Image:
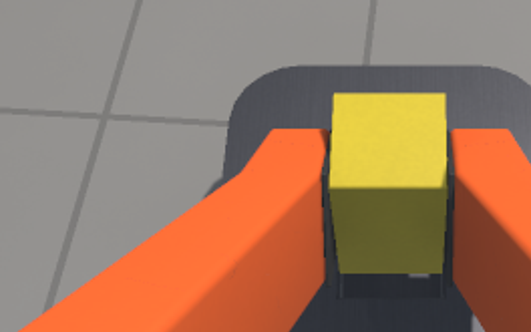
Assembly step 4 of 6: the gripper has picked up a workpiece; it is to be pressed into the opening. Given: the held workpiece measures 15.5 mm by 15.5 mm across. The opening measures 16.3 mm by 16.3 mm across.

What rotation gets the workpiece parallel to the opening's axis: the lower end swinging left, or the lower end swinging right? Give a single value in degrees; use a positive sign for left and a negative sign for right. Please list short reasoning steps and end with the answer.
Lower end at [391, 229]
20 mm back along its center line: [389, 156]
If it were straight, that would be at [389, 156]
The difference has a component of 0.1 px left
At about 7.24 px/mm, that's 0.1 / 7.24 = 0.0 mm
Its top leans asin(0.0 / 20) = 0° that way
So: 0

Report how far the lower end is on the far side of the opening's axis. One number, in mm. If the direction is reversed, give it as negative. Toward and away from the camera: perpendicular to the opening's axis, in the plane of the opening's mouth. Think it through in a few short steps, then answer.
Lower end at [391, 229], opening at [391, 250]
Gap along the axis ≈ 6.9 mm
Pushed straight in, it lands at [392, 250]
Its miss has a component of 0.1 px away from the camera
Scale that way ≈ 5.42 px/mm
Offset = 0.1 / 5.42 = 0.0 mm
So: 0.0

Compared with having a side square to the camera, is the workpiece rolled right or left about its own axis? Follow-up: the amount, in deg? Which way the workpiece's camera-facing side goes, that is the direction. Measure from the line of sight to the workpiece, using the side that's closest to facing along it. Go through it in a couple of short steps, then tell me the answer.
Across its lower end, its midline runs from [341, 229] to [441, 229]
Square to the camera, that would run from [341, 230] to [441, 227]
So it's rolled about 2° left
So: Left, 2°

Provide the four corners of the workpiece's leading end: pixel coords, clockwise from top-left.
[343, 187], [440, 187], [442, 273], [339, 273]

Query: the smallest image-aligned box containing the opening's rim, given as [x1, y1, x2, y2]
[339, 207, 443, 296]

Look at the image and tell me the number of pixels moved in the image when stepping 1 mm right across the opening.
6.2

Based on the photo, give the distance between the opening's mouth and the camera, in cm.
15.6 cm

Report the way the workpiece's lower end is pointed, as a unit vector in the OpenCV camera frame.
[0.00, 0.53, 0.85]
